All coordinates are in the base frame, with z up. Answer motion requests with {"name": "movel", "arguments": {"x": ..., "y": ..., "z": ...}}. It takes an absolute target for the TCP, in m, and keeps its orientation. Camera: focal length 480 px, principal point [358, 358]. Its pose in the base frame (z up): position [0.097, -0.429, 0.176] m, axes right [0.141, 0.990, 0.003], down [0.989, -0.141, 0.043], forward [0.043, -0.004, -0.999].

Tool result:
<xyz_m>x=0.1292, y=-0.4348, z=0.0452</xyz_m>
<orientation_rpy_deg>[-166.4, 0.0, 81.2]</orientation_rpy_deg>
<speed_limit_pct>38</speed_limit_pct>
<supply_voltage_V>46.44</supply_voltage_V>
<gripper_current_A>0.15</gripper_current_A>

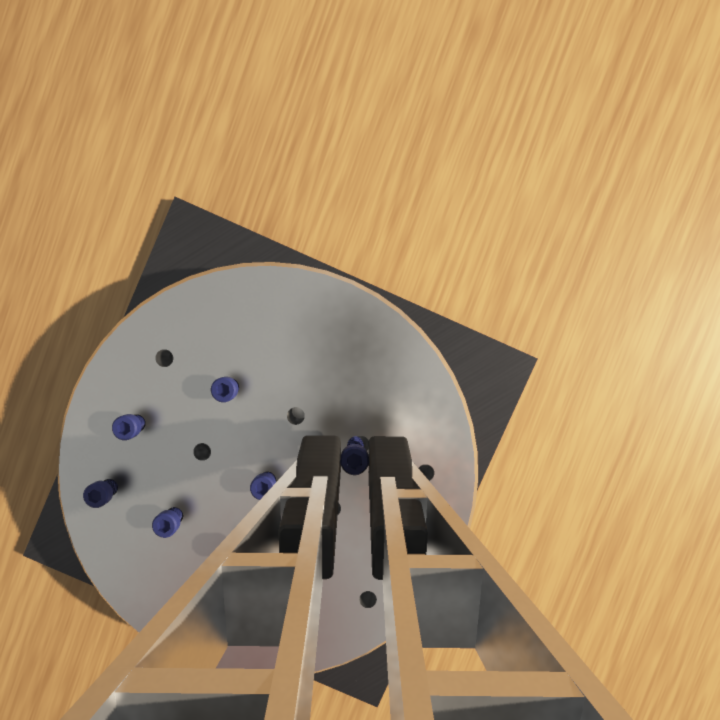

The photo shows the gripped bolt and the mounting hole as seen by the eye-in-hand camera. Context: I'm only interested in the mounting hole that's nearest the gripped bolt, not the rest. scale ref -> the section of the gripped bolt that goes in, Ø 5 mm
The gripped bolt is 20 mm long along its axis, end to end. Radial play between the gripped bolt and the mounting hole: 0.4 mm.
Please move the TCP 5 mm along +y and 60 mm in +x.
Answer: {"name": "movel", "arguments": {"x": 0.1892, "y": -0.4298, "z": 0.0452}}
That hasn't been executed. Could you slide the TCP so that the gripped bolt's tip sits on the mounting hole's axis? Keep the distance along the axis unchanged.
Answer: {"name": "movel", "arguments": {"x": 0.1315, "y": -0.4333, "z": 0.0452}}
